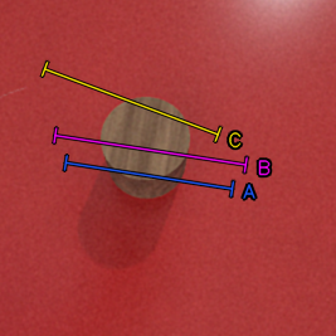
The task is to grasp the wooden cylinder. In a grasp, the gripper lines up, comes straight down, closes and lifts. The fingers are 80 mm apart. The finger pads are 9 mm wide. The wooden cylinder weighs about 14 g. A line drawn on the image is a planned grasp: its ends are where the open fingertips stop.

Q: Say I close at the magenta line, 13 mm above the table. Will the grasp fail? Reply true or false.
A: false
